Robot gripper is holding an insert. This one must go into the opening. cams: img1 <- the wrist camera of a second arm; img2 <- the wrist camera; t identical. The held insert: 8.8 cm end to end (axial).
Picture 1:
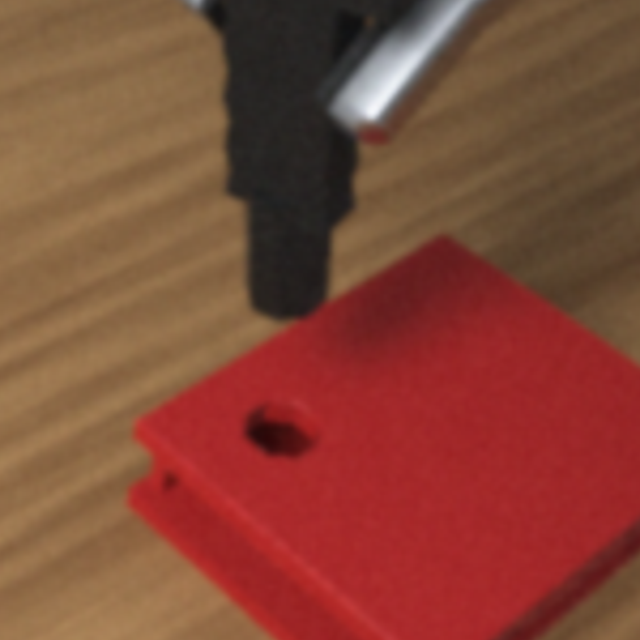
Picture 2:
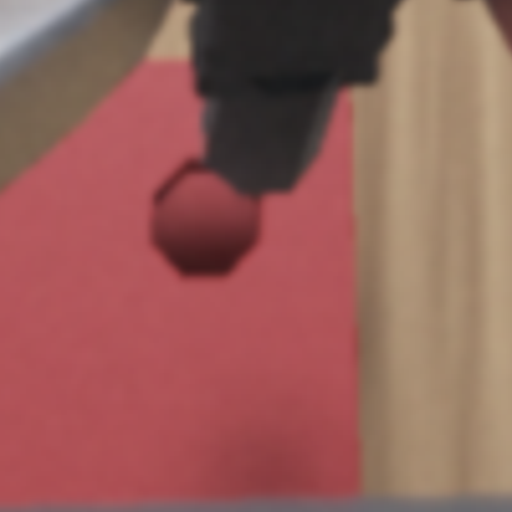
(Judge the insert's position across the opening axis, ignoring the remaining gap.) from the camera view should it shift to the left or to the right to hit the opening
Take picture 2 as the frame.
to the left

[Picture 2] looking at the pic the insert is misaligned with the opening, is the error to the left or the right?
to the right

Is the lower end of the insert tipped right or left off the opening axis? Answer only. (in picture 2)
left

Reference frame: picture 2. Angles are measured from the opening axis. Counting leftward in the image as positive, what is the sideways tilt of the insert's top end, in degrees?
-5.2°

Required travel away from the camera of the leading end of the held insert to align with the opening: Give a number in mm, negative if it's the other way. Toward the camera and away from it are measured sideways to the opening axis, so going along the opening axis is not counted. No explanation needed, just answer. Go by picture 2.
0.0

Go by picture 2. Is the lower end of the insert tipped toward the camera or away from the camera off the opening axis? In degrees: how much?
toward, 6.7°

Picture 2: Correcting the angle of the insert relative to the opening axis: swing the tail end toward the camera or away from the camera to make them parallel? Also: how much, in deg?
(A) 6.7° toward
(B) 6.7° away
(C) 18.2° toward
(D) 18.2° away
A

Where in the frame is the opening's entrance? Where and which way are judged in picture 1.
[282, 428]

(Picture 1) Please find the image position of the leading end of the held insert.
[286, 295]

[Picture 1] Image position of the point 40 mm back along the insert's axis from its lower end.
[293, 51]

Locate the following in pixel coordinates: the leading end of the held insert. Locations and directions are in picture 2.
[259, 138]

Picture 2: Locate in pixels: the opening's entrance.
[206, 217]

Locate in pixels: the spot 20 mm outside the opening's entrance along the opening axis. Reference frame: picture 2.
[208, 154]

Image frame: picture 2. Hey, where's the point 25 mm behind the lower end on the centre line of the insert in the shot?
[294, 7]

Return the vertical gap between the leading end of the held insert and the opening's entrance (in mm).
25.0 mm

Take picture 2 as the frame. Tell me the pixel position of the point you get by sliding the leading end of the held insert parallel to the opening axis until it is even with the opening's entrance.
[251, 218]

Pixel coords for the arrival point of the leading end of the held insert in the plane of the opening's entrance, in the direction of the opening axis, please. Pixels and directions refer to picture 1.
[261, 410]
